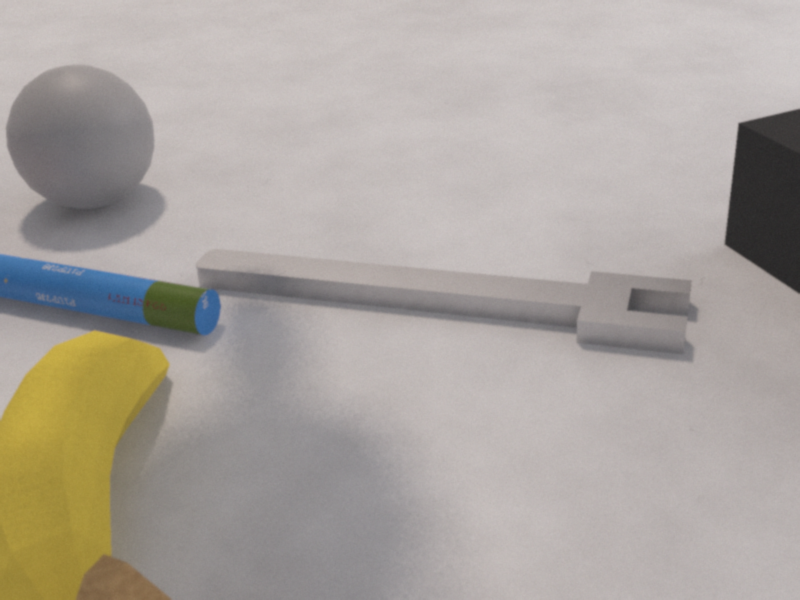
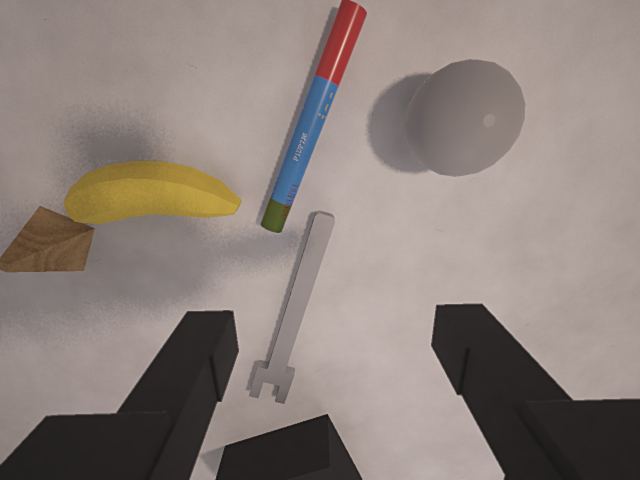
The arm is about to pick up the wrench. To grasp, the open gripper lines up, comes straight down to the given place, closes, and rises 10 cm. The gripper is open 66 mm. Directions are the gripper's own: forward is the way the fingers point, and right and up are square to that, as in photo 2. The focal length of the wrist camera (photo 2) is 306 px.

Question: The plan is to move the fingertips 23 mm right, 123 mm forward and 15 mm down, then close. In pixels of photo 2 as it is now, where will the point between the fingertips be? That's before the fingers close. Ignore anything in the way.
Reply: (356, 241)

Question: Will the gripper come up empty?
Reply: Yes.
